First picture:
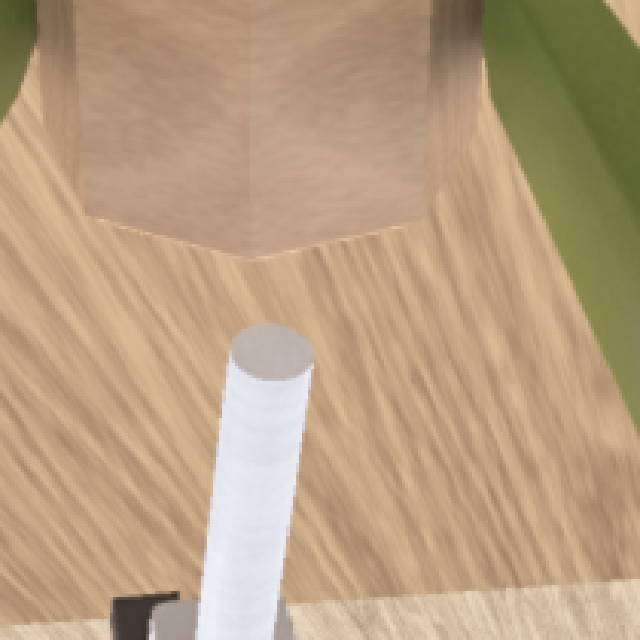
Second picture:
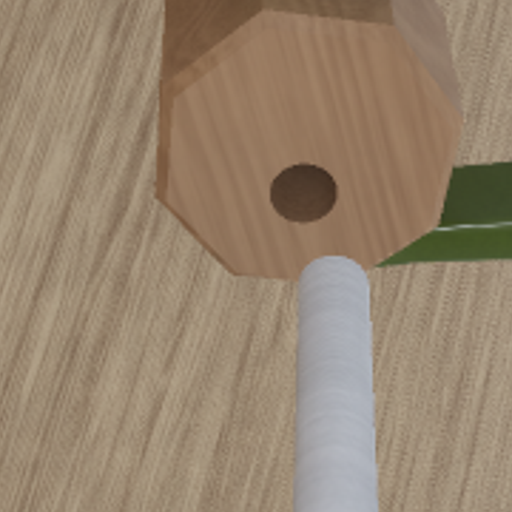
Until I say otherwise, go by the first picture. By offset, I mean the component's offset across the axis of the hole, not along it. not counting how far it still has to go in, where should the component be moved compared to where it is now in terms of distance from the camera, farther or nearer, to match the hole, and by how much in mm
farther, 3.0 mm
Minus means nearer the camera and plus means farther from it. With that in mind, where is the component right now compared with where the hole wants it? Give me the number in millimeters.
-3.0 mm
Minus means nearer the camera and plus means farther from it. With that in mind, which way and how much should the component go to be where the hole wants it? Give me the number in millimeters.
+3.0 mm
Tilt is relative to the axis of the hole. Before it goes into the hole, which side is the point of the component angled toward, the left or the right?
It's angled toward the right.
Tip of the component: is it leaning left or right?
Right.
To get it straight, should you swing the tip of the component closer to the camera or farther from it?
farther
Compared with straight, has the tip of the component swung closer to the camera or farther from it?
closer
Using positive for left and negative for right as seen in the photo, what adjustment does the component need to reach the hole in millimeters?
-2.6 mm
